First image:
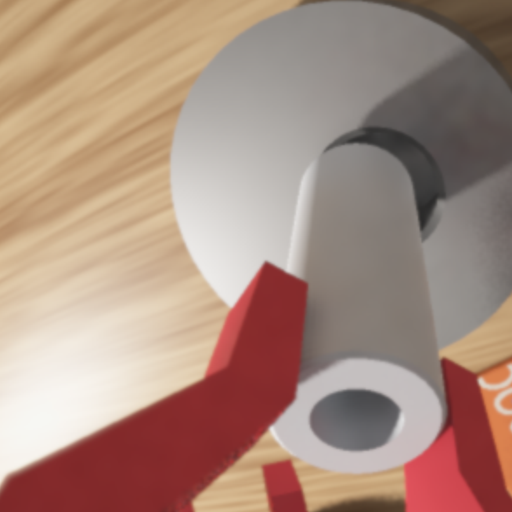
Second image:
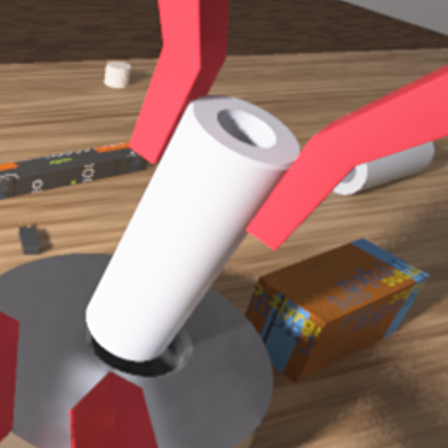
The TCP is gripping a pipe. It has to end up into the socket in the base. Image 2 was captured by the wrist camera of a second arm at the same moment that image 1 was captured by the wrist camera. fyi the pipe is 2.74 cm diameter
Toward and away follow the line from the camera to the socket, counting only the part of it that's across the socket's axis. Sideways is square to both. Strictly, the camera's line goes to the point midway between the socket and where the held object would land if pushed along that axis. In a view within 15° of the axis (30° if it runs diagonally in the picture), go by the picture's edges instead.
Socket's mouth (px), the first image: [377, 193]
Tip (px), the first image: [356, 195]
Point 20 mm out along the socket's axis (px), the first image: [361, 222]
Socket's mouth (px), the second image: [139, 338]
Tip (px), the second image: [128, 324]
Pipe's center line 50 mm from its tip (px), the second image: [201, 202]
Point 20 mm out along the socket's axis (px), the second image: [151, 288]
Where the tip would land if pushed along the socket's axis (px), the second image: [125, 335]
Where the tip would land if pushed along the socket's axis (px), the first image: [360, 189]
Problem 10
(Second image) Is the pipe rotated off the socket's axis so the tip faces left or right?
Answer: Left
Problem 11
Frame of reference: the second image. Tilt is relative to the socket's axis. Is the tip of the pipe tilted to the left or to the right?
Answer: The tip is tilted to the left.
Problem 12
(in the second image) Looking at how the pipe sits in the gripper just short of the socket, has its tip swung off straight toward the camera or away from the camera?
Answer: Its tip has swung 7° away from the camera.
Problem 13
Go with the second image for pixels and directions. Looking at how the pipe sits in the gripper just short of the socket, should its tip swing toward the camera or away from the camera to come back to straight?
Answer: Its tip should swing 7° toward the camera.
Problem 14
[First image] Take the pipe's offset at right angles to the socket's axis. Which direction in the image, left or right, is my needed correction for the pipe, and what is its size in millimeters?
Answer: Right, 4 mm
